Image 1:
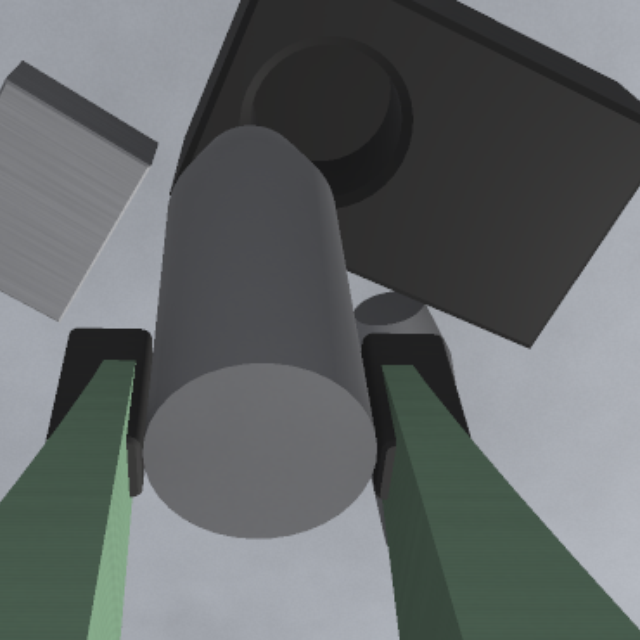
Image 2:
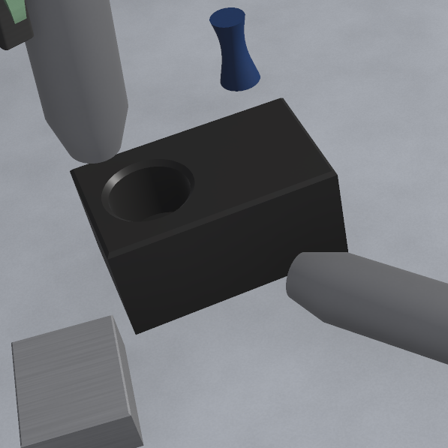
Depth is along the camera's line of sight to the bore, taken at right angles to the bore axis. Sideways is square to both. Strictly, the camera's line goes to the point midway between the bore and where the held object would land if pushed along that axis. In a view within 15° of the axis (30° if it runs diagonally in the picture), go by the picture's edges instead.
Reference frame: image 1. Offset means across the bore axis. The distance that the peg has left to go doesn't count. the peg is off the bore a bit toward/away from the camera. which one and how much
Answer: toward, 1 mm
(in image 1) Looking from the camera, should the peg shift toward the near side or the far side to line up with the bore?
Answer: Far side
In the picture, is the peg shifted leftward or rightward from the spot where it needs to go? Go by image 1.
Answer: It's shifted leftward.
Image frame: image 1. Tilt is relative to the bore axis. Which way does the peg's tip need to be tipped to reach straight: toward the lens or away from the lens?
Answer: Away from the lens, by 7°.
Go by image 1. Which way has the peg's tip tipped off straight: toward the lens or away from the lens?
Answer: Toward the lens, by 7°.
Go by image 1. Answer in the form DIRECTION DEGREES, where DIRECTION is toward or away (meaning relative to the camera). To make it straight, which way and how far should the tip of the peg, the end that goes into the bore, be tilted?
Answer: away 7
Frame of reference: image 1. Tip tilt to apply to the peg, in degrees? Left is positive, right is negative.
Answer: -2°
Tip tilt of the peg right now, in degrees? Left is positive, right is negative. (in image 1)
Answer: +2°
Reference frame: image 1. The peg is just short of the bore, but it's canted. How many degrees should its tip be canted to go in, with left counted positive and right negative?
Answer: -2°
